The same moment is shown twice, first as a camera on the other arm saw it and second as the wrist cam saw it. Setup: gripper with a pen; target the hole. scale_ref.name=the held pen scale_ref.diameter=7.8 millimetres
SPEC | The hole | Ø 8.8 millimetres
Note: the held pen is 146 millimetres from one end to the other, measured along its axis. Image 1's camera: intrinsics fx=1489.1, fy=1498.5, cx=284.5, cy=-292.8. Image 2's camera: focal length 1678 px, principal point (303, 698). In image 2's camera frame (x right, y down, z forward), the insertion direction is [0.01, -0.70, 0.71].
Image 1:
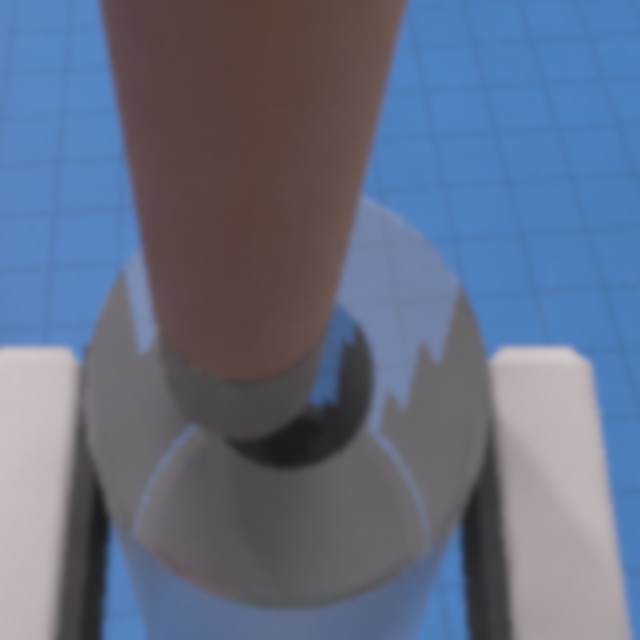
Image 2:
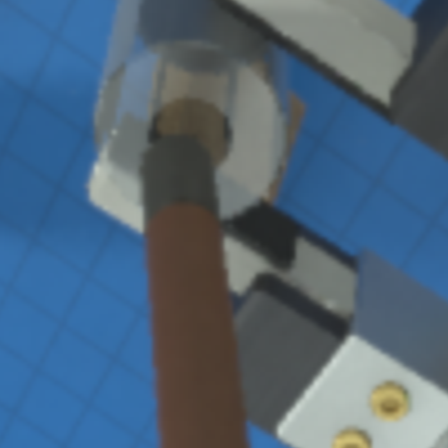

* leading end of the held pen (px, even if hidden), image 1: (240, 355)
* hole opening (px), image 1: (287, 374)
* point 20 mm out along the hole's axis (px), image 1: (293, 208)
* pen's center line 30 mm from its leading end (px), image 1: (247, 153)
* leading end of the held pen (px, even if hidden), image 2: (176, 163)
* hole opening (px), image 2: (190, 137)
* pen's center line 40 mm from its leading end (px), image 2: (199, 393)
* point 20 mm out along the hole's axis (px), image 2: (179, 233)
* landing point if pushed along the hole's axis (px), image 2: (177, 154)
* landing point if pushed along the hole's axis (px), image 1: (241, 369)
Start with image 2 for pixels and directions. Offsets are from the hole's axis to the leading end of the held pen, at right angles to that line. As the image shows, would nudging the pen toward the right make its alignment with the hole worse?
No
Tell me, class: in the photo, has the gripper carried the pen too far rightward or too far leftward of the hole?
It has carried it too far leftward.
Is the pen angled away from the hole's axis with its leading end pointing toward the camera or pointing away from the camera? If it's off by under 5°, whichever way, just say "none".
none
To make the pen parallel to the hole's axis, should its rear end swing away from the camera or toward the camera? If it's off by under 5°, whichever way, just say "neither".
neither
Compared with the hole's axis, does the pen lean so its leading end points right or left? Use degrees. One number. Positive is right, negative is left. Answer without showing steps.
-7
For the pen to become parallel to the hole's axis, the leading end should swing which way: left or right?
right
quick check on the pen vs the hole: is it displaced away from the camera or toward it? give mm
away from the camera, 2.0 mm
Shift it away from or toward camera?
Toward
